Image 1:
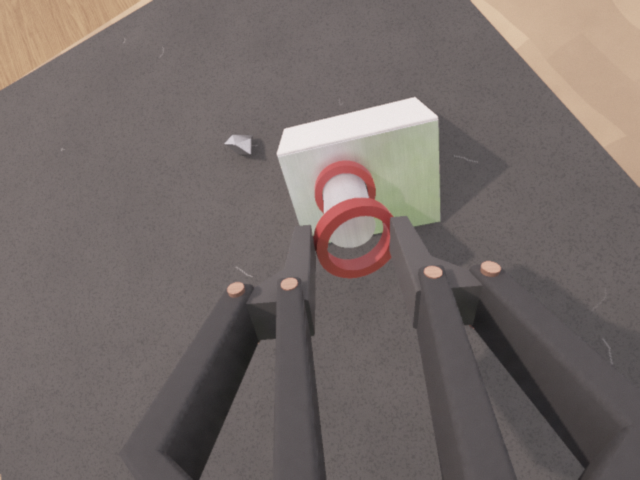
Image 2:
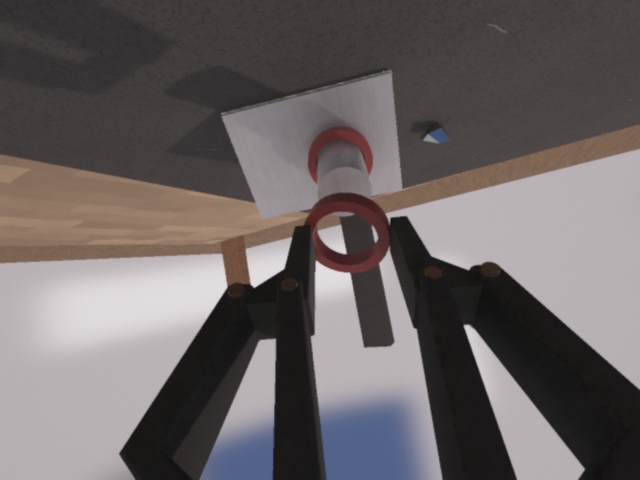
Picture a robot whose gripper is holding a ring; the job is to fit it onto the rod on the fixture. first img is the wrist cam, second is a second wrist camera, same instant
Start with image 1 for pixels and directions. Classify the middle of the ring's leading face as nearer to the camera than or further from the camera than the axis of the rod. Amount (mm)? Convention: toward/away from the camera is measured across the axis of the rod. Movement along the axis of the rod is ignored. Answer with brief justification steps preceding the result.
Image 1: leading end at (353, 234), rod at (349, 227)
Image 2: leading end at (347, 229), rod at (344, 192)
Let g be the gap along the axis, d the offset away from image 1's camera, and s the offset to the right in image 1
s ≈ 1.0 mm
In image 1 it looks 3.1 mm out along the axis: 0.55 g + 0.84 d - 0.01 s = 3.1
In image 2 it looks 14.0 mm out along the axis: 0.46 g - 0.89 d + 0.01 s = 14.0
Solving: g = 16.6 mm, d = -7.2 mm
=> Nearer, 7.2 mm
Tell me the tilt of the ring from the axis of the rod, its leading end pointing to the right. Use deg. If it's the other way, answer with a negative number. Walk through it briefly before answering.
Leading end at (353, 234)
10 mm back along its center line: (361, 249)
If it were straight, that would be at (355, 249)
The difference has a component of 5.8 px to the right
At about 2.75 px/mm, that's 5.8 / 2.75 = 2.1 mm
Its tail end leans asin(2.1 / 10) = 12° that way, so its leading end points to the left
=> -12
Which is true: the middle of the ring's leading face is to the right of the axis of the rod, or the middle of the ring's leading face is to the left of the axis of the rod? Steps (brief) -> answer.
Leading end at (353, 234), rod at (349, 227)
Gap along the axis ≈ 16.6 mm
Pushed straight on, it lands at (350, 213)
Its miss has a component of 2.2 px to the right
Scale that way ≈ 2.28 px/mm
Offset = 2.2 / 2.28 = 1.0 mm
=> Right
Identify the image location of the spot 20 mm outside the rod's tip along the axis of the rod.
(354, 254)
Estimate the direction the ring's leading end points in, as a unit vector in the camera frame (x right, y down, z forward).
[-0.22, -0.55, 0.81]
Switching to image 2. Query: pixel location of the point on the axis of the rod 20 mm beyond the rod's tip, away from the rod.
(348, 218)
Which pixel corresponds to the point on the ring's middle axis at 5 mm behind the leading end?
(345, 236)
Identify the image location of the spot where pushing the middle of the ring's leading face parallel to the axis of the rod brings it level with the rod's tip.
(344, 208)
